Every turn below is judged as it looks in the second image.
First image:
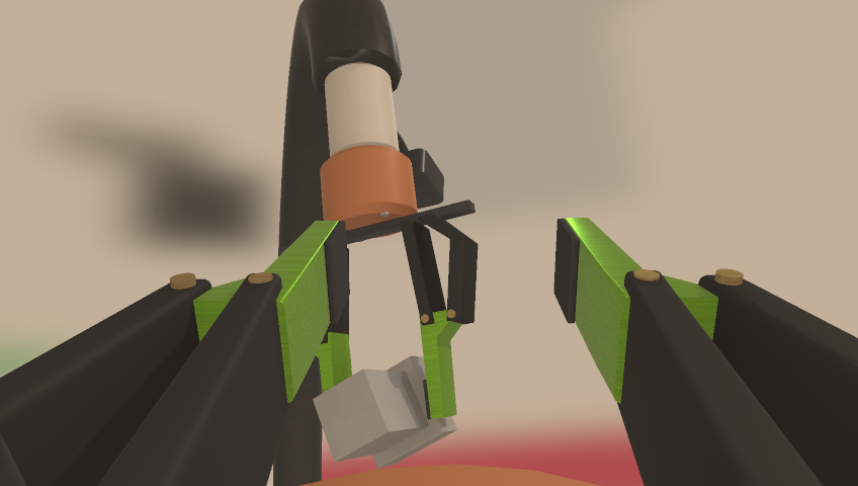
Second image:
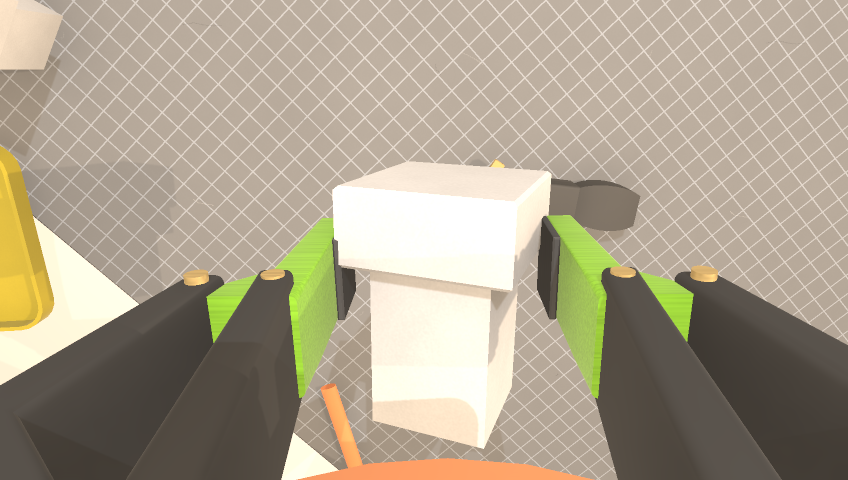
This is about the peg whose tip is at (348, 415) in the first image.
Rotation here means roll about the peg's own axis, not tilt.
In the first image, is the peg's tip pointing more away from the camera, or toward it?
toward
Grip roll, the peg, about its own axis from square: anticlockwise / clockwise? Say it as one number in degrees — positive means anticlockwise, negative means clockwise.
-20
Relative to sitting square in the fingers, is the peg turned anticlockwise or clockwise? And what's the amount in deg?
20° clockwise
